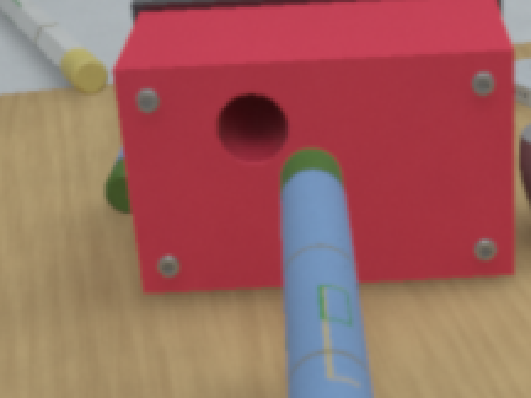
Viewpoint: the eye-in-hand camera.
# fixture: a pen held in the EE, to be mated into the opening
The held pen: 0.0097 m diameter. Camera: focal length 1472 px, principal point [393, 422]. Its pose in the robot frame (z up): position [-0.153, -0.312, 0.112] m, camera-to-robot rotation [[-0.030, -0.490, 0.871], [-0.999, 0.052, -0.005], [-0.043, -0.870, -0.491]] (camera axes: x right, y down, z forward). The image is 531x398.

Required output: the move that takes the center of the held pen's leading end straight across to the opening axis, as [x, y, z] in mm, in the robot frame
[0.0, 10.8, -1.0]
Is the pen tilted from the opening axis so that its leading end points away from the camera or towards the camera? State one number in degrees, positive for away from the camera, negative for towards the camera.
1
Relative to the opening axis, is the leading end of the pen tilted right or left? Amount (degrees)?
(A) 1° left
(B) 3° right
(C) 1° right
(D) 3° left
D
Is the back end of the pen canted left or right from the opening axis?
Right
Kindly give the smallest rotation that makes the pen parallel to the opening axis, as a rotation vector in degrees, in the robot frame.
[0, 0, -3]
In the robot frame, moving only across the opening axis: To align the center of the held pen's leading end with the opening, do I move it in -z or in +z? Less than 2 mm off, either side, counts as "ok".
ok
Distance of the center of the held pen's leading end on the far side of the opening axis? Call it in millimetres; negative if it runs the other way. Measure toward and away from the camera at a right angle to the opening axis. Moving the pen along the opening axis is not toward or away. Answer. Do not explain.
-3.1
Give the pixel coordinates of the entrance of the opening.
[252, 129]
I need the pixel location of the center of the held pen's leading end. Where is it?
[311, 176]
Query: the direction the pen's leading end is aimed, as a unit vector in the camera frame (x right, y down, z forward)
[-0.08, -0.48, 0.87]
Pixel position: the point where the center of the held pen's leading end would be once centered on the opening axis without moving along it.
[242, 185]
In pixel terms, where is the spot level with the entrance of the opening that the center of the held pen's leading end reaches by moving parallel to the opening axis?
[314, 120]
